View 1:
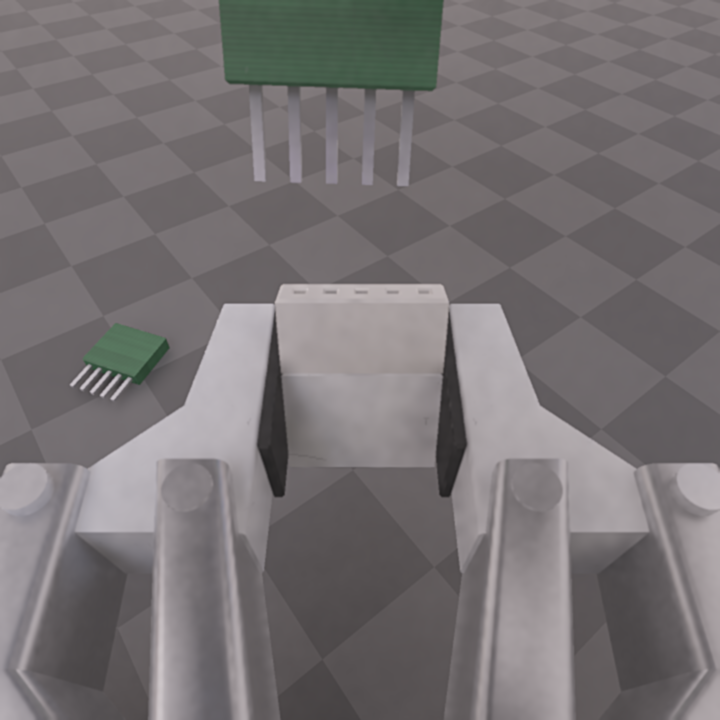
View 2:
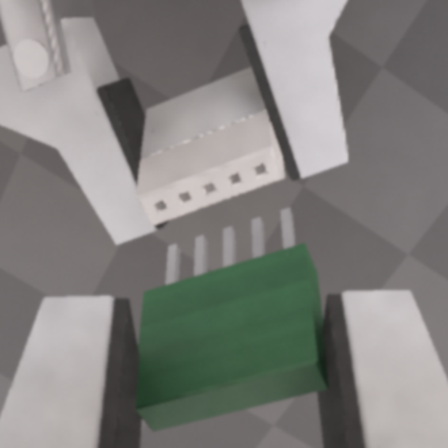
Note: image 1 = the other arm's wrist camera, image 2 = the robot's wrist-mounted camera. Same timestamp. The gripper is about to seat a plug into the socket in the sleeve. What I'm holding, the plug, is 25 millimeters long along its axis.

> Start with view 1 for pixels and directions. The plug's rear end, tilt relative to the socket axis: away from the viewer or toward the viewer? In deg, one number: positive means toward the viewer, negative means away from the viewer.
-2
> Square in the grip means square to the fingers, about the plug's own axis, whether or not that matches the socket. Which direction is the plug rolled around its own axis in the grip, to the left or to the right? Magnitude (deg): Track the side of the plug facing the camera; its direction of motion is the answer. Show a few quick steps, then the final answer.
Across its tip, its midline runs from [255, 180] to [407, 185]
Square in the fingers, that would run from [265, 176] to [404, 190]
So it's rolled about 21° to the right
Final answer: 21° right
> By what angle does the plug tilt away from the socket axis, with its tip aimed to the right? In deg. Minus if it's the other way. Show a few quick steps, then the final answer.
Tip at [331, 182]
10 mm back along its center line: [332, 66]
If it were straight, that would be at [328, 66]
The difference has a component of 3.6 px to the right
At about 11.17 px/mm, that's 3.6 / 11.17 = 0.3 mm
Its rear end leans asin(0.3 / 10) = 2° that way, so its tip points to the left
Final answer: -2
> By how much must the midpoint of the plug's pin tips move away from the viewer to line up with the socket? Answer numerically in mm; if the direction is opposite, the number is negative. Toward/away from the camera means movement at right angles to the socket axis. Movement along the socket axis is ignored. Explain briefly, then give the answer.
View 1: tip at [331, 182], socket at [362, 291]
View 2: tip at [229, 230], socket at [209, 189]
Let g be the gap along the axis, d the offset away from view 1's camera, and s the offset to the right in view 1
s ≈ -3.0 mm
In view 1 it looks 10.6 mm out along the axis: 0.92 g + 0.38 d + 0.01 s = 10.6
In view 2 it looks 4.6 mm out along the axis: 0.55 g + 0.75 d + 0.36 s = 4.6
Solving: g = 12.1 mm, d = -1.3 mm
Final answer: 1.3
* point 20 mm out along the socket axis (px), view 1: [362, 90]
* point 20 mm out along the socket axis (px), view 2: [209, 291]
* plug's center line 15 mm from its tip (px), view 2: [229, 325]
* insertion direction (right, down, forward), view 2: [-0.03, -0.74, 0.67]
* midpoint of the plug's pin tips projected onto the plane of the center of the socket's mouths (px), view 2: [227, 173]
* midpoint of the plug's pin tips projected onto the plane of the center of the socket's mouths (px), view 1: [334, 295]
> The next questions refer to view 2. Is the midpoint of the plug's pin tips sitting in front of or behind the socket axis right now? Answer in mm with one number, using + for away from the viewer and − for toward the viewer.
-2.2
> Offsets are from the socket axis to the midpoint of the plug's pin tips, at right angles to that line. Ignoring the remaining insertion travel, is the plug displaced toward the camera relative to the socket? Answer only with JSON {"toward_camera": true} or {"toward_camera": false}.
{"toward_camera": true}
